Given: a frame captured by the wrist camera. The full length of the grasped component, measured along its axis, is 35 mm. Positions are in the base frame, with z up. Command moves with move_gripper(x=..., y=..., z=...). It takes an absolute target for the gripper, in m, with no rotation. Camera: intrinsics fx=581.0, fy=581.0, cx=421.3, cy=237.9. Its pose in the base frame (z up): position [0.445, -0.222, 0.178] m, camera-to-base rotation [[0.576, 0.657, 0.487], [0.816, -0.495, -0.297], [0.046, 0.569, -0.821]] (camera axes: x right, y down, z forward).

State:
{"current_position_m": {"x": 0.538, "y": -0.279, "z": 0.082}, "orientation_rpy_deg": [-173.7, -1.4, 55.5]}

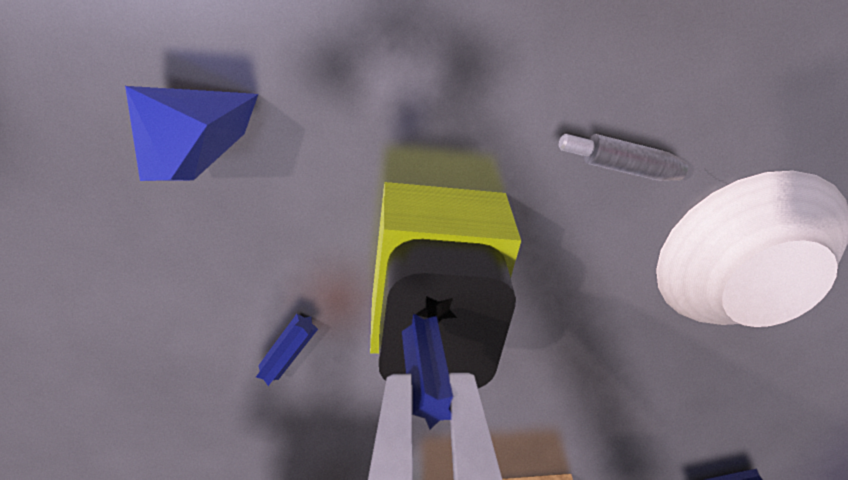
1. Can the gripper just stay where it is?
move_gripper(x=0.538, y=-0.279, z=0.082)
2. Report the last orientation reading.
[-173.7, -1.4, 55.5]
